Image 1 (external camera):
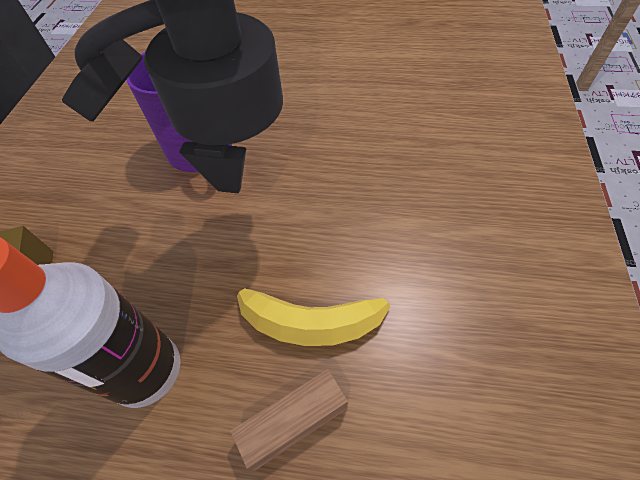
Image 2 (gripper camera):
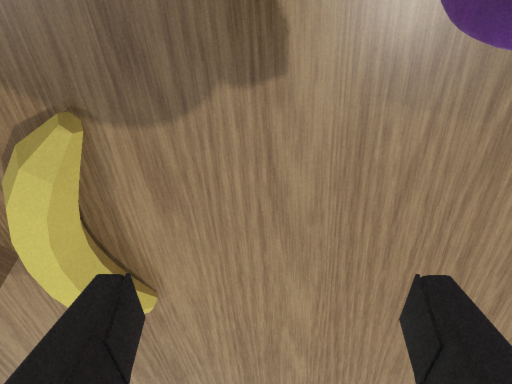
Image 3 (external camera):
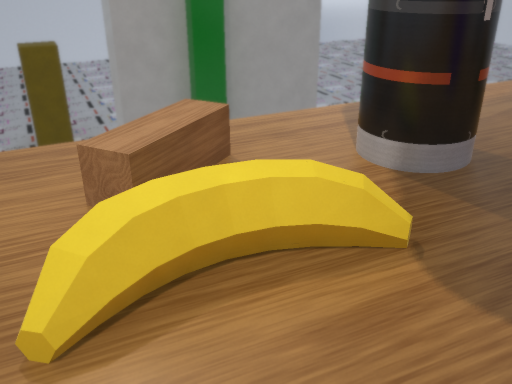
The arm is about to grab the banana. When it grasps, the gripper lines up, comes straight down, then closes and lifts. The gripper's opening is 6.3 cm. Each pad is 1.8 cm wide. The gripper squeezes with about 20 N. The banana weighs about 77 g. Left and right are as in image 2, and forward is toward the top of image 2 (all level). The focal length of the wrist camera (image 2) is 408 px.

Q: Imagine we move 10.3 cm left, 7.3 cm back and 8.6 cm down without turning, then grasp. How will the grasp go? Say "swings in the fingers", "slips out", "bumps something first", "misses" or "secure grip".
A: secure grip
